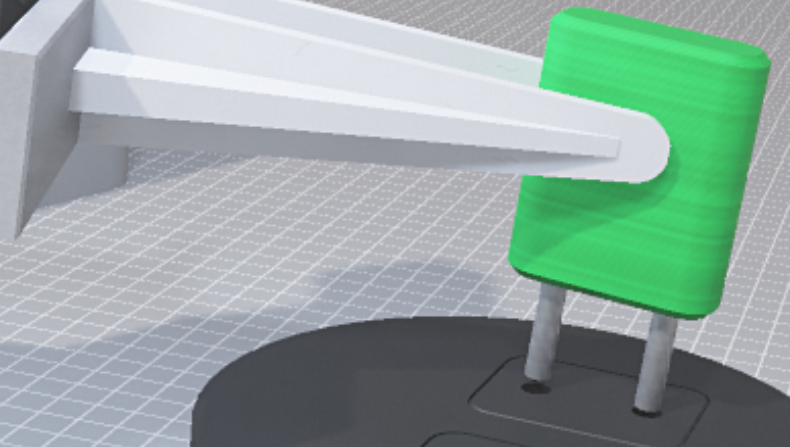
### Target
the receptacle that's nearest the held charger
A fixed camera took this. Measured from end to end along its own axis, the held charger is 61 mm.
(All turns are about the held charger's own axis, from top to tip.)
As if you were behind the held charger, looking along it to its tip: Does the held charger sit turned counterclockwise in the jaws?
No
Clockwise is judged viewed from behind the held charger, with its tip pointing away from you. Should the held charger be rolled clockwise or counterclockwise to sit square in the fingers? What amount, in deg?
Counterclockwise, 21 degrees
